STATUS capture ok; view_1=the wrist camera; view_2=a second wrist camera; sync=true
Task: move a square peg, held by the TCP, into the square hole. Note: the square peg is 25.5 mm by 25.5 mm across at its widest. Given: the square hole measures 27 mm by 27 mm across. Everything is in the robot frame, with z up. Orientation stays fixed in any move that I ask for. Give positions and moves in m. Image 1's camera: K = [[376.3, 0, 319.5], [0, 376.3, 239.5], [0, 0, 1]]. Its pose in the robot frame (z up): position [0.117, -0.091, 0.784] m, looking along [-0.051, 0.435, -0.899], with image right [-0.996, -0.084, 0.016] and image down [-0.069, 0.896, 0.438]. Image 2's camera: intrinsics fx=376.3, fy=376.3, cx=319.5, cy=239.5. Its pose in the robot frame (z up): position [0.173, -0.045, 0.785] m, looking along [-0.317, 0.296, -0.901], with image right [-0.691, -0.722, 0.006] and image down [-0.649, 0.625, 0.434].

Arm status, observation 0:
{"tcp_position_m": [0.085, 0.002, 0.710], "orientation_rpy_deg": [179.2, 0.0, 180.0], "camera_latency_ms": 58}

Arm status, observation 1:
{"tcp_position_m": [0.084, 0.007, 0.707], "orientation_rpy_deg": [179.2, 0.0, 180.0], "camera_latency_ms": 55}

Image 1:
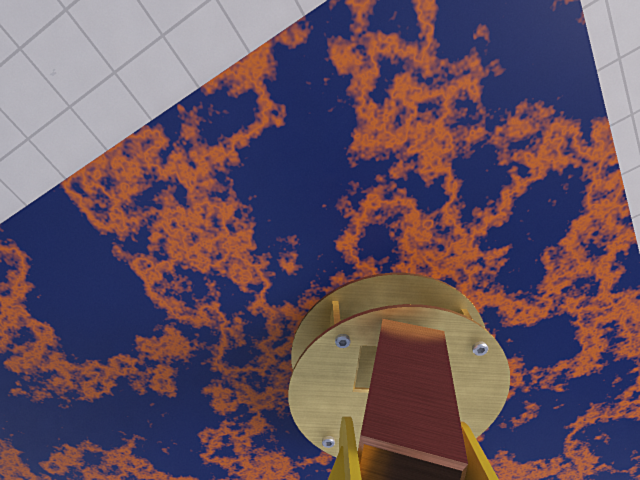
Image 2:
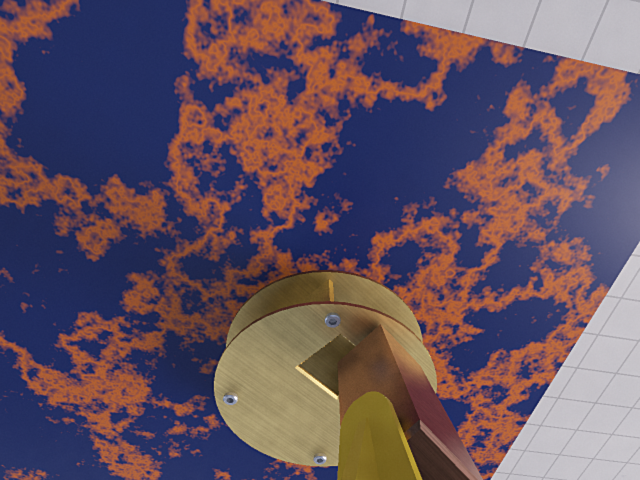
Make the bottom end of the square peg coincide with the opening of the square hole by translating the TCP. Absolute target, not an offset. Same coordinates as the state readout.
[0.089, 0.025, 0.701]
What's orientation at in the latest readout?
[179.2, 0.0, 180.0]
